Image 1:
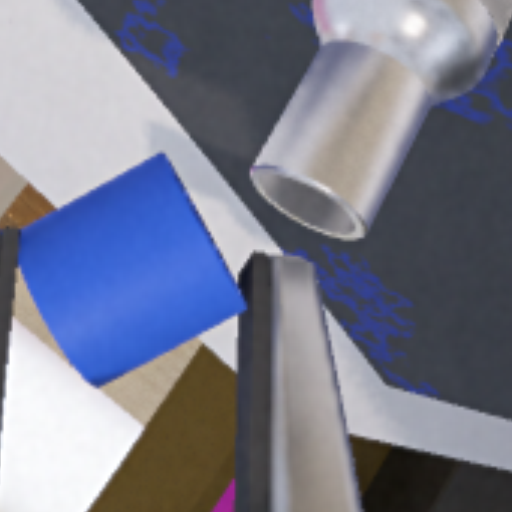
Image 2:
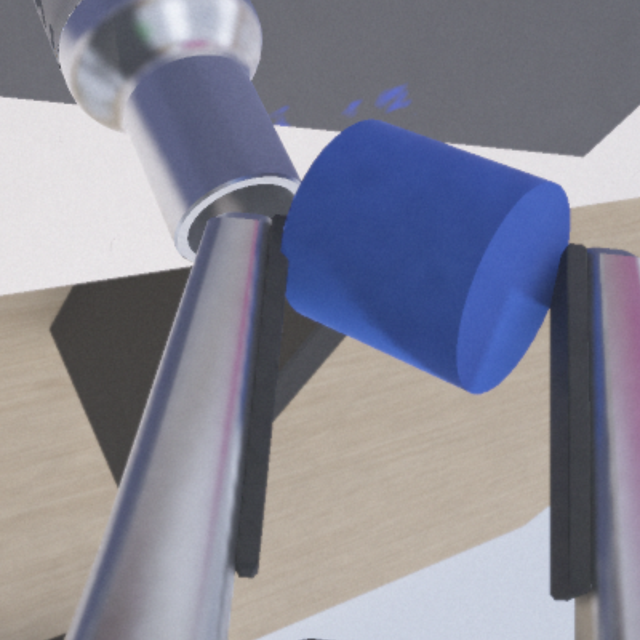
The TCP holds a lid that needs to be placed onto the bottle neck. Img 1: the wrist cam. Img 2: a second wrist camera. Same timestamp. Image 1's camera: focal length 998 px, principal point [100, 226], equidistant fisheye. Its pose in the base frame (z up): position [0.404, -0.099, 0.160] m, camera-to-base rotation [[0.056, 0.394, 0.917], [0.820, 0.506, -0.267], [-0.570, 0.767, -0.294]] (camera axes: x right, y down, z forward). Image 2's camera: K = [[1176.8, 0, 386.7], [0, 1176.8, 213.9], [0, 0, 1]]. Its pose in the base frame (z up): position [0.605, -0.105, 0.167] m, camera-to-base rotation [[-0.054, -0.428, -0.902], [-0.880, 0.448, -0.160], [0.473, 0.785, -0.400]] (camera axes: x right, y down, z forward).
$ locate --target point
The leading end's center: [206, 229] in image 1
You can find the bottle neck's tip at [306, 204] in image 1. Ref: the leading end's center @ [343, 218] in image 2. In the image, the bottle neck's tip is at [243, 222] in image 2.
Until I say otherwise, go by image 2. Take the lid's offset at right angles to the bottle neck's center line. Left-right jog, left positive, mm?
8.9 mm
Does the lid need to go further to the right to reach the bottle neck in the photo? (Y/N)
N
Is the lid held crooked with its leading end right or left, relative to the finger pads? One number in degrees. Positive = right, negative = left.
-54
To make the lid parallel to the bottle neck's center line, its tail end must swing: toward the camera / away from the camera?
away
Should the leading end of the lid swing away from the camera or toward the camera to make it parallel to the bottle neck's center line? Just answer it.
toward
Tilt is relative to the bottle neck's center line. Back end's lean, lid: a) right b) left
a
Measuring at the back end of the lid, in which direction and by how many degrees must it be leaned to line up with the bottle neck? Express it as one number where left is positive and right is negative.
+34°
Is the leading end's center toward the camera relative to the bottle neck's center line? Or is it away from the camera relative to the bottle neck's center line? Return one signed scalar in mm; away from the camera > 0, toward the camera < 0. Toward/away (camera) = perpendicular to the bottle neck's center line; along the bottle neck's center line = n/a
-3.0
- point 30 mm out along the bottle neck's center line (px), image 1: [166, 452]
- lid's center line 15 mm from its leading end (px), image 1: [87, 293]
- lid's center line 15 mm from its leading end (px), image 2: [479, 274]
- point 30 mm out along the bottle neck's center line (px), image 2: [364, 486]
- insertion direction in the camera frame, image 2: [-0.41, -0.75, 0.51]
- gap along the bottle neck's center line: 6.6 mm
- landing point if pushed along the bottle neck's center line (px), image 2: [317, 167]
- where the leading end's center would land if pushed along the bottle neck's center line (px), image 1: [235, 179]
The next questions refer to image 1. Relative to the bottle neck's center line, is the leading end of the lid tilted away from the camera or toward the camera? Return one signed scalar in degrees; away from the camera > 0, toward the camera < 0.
-14
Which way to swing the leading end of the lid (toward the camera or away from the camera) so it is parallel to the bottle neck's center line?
away
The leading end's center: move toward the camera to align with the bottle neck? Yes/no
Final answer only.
yes
